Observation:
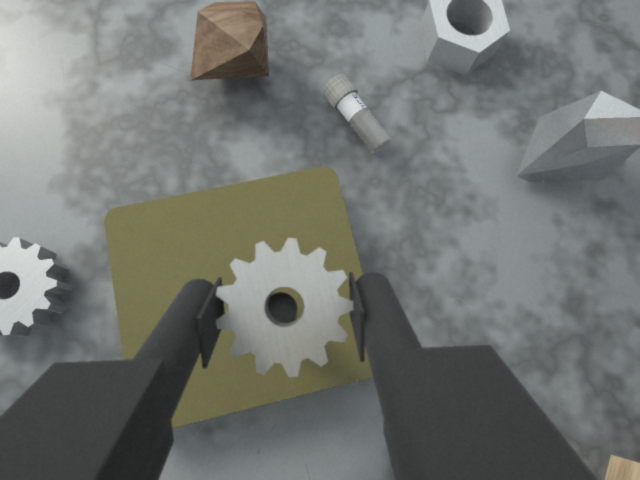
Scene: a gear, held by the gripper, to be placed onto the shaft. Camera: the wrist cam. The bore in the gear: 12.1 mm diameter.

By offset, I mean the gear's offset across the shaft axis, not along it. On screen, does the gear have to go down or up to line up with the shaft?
Down
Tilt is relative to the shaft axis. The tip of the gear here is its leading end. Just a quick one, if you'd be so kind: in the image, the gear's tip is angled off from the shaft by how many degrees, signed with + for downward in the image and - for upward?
-9°
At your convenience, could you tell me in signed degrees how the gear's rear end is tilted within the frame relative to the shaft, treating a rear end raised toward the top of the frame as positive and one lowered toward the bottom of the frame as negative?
-9°
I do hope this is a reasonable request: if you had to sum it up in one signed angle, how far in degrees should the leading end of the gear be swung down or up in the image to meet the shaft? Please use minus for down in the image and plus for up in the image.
-9°
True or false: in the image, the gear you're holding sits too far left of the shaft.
False
